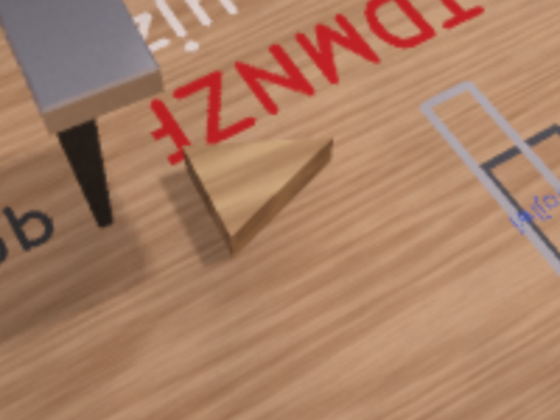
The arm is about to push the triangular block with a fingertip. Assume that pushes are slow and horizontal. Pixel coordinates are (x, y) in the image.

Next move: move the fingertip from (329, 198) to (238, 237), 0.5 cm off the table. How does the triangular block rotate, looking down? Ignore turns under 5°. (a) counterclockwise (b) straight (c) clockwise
c
